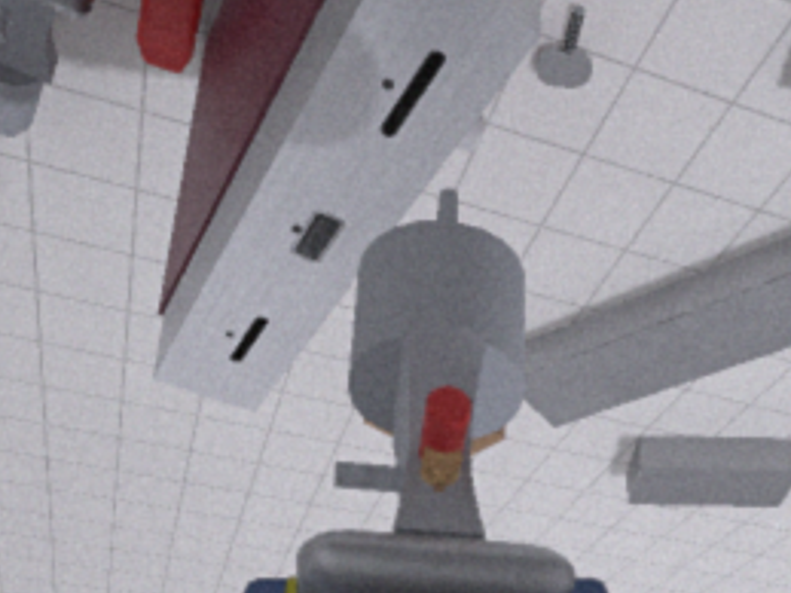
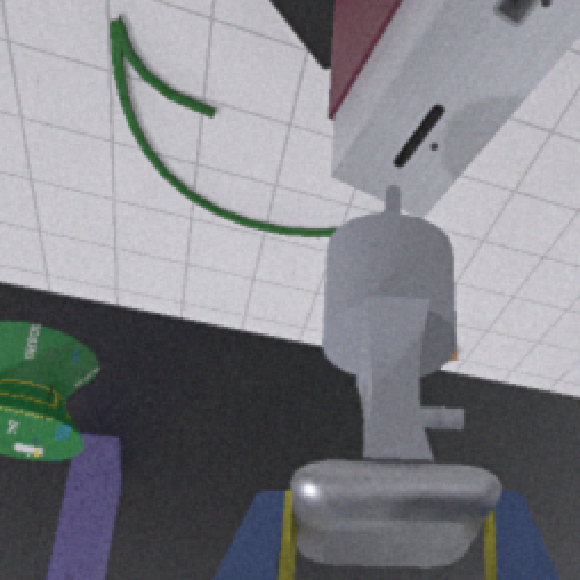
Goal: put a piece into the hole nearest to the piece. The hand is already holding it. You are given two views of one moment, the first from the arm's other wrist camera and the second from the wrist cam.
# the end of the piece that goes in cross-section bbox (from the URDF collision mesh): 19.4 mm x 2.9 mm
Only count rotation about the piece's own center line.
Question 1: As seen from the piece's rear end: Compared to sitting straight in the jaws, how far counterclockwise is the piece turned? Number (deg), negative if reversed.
-8

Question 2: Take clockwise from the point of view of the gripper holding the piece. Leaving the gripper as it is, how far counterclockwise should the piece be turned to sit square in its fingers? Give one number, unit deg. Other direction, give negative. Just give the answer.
8

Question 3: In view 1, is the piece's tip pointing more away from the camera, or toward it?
away

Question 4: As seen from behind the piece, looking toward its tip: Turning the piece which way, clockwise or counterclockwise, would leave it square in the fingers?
counterclockwise
